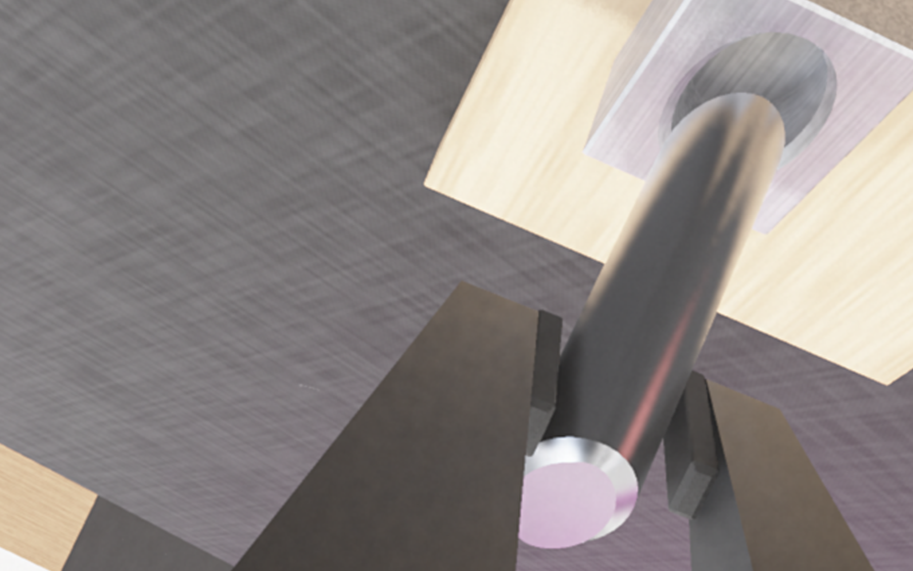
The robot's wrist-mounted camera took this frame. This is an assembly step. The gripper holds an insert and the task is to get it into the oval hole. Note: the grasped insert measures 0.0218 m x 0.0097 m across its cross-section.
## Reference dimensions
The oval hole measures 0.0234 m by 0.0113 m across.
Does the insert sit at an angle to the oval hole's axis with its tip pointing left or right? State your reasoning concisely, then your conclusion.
Tip at (719, 155)
30 mm back along its center line: (590, 438)
If it were straight, that would be at (631, 461)
The difference has a component of 45.7 px left
At about 12.96 px/mm, that's 45.7 / 12.96 = 3.5 mm
Its rear end leans asin(3.5 / 30) = 7° that way, so its tip points right
Answer: right
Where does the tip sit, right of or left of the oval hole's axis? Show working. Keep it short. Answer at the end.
Tip at (719, 155), oval hole at (743, 115)
Gap along the axis ≈ 4.9 mm
Pushed straight in, it lands at (732, 112)
Its miss has a component of 11.6 px left
Scale that way ≈ 11.2 px/mm
Offset = 11.6 / 11.2 = 1.0 mm
Answer: left
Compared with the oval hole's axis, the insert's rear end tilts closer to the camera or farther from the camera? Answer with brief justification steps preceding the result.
If it were straight, the insert would be seen about 55° from end-on
It's seen about 52° from end-on
Its rear end leans 55 - 52 = 3° closer to the camera, so its tip points farther from the camera
Answer: closer
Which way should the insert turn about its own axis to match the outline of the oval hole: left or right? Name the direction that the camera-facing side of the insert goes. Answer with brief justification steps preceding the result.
Across its tip, its midline runs from (683, 135) to (755, 174)
Matched to the oval hole, that would run from (684, 134) to (754, 175)
So it's rolled about 2° left
Answer: right
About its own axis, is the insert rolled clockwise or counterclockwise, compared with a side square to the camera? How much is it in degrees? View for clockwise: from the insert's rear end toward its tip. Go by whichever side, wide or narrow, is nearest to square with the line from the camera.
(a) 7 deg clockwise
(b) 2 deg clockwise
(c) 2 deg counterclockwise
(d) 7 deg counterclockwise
a
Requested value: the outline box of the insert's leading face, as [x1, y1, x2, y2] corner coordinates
[668, 92, 776, 209]
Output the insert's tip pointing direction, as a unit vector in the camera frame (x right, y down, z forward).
[0.37, -0.77, 0.52]
